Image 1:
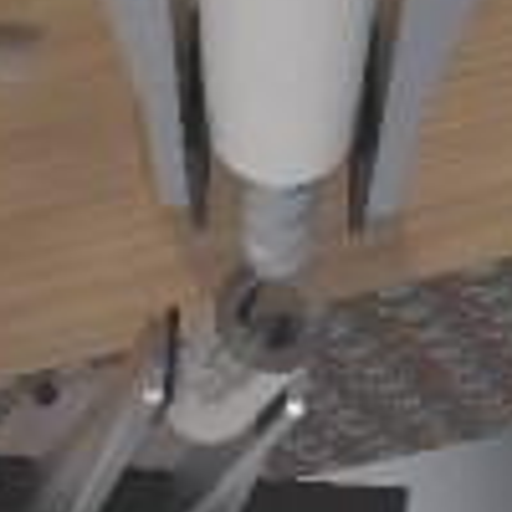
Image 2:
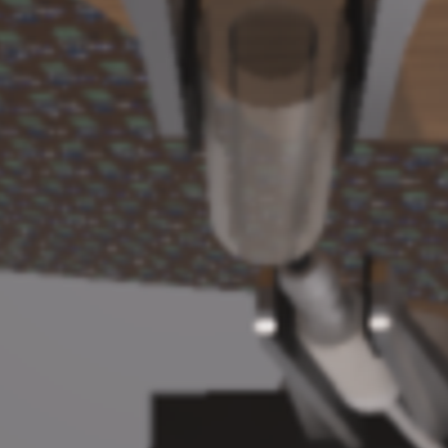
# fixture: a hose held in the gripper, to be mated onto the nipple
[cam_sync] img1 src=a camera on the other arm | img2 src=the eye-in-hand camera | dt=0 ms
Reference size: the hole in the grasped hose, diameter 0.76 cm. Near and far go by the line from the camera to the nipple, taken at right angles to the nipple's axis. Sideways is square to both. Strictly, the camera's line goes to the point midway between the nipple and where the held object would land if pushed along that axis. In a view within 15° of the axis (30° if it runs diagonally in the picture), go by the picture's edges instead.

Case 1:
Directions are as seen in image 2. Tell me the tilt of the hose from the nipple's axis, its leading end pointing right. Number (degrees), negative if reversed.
-11

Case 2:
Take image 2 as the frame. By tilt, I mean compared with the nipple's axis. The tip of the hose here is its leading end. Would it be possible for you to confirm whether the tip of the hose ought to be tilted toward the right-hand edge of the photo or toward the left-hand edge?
It ought to be tilted toward the right-hand edge.

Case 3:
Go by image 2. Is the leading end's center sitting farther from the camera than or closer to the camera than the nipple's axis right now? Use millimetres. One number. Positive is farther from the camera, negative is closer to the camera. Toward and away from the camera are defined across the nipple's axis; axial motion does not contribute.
-0.1

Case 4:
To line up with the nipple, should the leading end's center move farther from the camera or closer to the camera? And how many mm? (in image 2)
0.1 mm farther
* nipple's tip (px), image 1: (276, 249)
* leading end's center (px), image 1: (273, 315)
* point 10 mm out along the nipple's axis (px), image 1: (274, 283)
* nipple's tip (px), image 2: (297, 259)
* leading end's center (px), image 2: (267, 211)
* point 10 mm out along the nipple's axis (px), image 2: (283, 236)
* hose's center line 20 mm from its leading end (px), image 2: (270, 141)
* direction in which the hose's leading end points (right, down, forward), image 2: [0.04, 0.39, 0.92]
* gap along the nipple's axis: 20.3 mm
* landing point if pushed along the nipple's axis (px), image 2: (297, 259)
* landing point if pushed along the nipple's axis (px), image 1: (276, 250)

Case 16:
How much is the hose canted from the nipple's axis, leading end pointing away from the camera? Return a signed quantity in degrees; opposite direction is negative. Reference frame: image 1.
-2

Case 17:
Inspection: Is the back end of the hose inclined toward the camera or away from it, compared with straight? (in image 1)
The back end is inclined 2° away from the camera.
